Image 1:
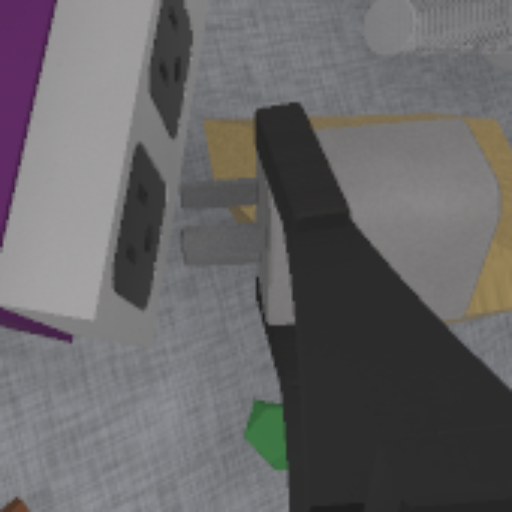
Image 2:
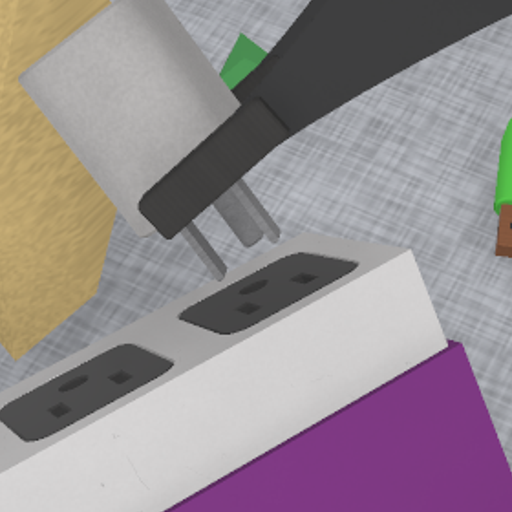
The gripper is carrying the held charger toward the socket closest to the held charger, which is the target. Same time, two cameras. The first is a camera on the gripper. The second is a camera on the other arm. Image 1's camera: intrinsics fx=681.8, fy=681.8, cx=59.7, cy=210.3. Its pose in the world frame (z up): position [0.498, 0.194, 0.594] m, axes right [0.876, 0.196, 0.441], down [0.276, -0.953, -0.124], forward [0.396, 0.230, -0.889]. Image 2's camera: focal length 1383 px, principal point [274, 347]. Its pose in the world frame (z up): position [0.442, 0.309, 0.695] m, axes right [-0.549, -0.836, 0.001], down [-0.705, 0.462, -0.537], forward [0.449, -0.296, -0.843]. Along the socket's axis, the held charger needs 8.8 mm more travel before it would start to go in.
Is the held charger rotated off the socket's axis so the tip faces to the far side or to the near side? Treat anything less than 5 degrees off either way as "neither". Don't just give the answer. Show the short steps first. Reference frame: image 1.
If it were straight, the held charger would be seen about 79° from end-on
It's seen about 89° from end-on
Its tail end leans 89 - 79 = 10° to the far side, so its tip points to the near side
=> Near side
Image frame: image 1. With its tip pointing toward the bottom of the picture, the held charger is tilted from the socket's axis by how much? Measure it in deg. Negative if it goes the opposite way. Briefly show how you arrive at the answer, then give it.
Tip at [182, 236]
50 mm back along its center line: [450, 221]
If it were straight, that would be at [463, 268]
The difference has a component of 46.5 px toward the top of the picture
At about 5.47 px/mm, that's 46.5 / 5.47 = 8.5 mm
Its tail end leans asin(8.5 / 50) = 10° that way, so its tip points toward the bottom of the picture
=> 10
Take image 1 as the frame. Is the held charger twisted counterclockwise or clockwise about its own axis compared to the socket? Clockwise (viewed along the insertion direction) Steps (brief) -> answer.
Across its tip, its midline runs from [181, 211] to [183, 262]
Matched to the socket, that would run from [180, 202] to [184, 270]
So it's rolled about 30° clockwise
=> Clockwise
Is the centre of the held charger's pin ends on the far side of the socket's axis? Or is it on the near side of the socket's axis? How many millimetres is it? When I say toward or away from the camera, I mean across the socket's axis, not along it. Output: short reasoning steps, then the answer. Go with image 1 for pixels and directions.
Image 1: tip at [182, 236], socket at [142, 231]
Image 2: tip at [252, 249], socket at [265, 290]
Let g be the gap along the axis, d the offset away from image 1's camera, and s the offset downward in image 1
s ≈ 0.0 mm
In image 1 it looks 8.1 mm out along the axis: 0.97 g + 0.25 d = 8.1
In image 2 it looks 0.9 mm across the axis (right is positive): -0.53 d + 0.85 s = 0.9
Solving: g = 8.8 mm, d = -1.7 mm
=> Near side, 1.7 mm
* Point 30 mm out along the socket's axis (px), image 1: [292, 248]
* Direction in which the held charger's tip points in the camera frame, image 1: [-0.98, 0.06, 0.19]
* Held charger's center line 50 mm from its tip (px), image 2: [90, 34]
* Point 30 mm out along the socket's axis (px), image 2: [204, 148]
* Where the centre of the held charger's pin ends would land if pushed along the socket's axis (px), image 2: [270, 290]
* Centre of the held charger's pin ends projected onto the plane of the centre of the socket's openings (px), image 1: [140, 231]
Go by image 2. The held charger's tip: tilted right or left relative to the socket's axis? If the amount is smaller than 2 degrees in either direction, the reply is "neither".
Right
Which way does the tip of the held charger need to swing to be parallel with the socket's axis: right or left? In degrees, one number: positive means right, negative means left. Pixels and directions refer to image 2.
-14
